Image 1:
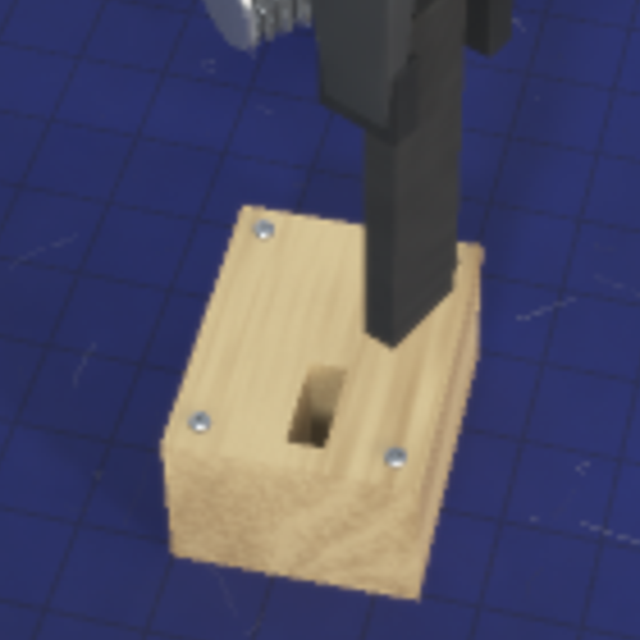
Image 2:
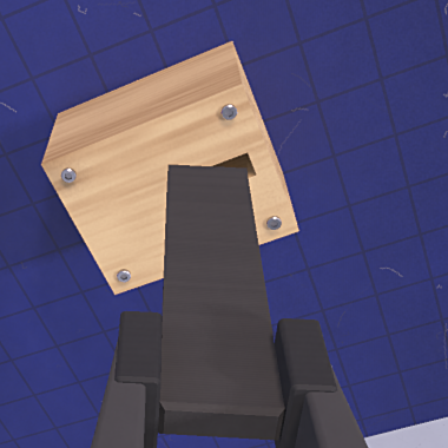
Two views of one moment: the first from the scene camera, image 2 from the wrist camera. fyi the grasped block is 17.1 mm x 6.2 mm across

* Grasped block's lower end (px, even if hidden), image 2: [206, 177]
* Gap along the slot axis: 32 mm
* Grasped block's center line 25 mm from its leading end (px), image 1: [411, 216]
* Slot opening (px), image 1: [317, 404]
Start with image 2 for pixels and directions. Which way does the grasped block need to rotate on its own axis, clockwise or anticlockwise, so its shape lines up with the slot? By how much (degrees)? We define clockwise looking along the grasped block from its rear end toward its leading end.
26.0° anticlockwise
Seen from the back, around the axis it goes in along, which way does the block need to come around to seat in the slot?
Counterclockwise
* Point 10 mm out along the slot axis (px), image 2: [222, 193]
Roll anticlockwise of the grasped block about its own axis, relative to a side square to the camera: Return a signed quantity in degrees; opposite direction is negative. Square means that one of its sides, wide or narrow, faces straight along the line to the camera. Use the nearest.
-7.5
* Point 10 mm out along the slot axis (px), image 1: [316, 371]
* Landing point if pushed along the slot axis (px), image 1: [408, 426]
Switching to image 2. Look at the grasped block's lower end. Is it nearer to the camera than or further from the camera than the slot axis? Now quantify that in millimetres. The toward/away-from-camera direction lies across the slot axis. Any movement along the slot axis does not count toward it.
17 mm nearer
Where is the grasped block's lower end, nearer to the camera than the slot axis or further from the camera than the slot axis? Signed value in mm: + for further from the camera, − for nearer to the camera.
-17
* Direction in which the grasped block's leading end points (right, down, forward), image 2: [0.04, -0.54, 0.84]
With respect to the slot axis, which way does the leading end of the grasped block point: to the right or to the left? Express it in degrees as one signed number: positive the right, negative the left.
0.8
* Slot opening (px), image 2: [220, 175]
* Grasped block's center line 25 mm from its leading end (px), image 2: [209, 237]
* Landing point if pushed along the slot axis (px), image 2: [201, 119]
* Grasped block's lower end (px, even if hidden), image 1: [410, 313]
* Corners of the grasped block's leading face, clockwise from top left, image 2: [171, 166], [242, 169], [240, 188], [170, 184]
